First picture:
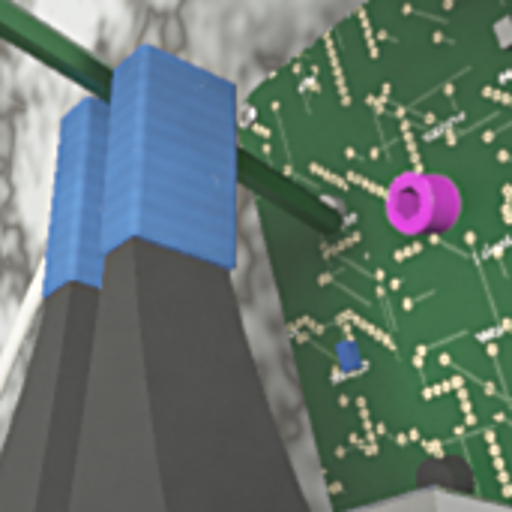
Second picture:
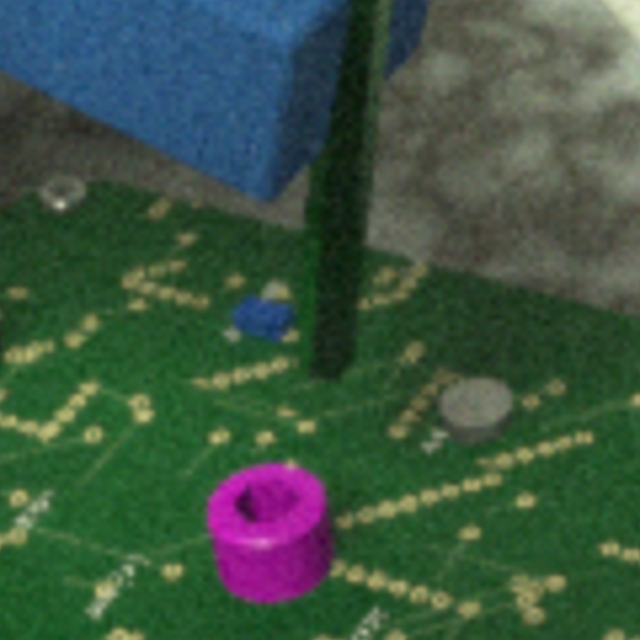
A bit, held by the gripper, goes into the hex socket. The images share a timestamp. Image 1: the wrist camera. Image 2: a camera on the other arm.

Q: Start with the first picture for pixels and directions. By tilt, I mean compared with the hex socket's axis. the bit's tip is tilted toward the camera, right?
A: no

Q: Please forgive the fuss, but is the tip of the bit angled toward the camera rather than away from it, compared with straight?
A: No

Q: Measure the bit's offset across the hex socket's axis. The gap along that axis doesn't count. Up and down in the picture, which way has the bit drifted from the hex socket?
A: Down

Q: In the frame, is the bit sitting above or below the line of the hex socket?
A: Below

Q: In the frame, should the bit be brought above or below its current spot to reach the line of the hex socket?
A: Above

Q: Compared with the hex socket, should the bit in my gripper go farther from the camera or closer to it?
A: It should go closer to the camera.

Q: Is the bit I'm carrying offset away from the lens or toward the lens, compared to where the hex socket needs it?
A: It's offset away from the lens.

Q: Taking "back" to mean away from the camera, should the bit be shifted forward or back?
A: forward

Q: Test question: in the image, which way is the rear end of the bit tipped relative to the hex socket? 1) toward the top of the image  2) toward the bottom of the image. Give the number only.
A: 1

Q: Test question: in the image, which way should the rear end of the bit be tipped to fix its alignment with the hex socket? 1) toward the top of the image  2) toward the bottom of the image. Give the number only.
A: 2

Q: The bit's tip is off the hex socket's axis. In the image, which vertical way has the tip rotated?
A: Down
